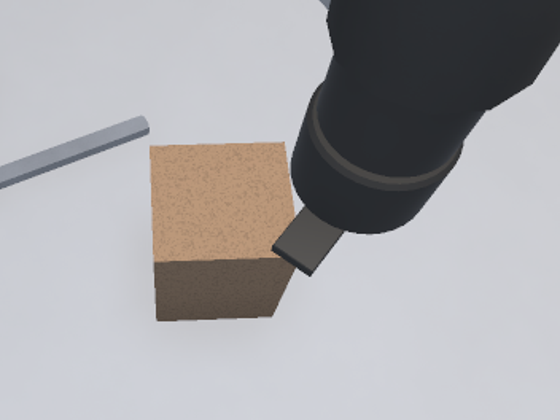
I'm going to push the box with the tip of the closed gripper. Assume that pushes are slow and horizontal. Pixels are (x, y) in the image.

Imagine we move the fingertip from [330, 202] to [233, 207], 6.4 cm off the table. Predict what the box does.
It slides, and turns counterclockwise by about 10° (seen from above).
